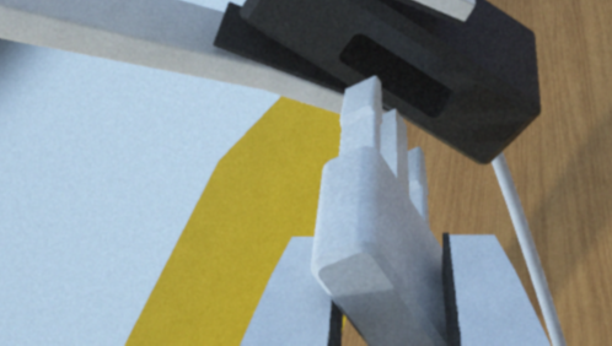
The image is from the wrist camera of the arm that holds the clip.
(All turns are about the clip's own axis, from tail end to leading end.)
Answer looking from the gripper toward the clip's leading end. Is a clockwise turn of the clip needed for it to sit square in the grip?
Yes
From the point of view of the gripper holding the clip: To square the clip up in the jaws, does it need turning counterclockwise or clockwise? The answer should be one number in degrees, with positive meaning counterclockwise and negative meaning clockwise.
-27
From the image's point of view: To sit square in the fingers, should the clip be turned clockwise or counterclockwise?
Clockwise
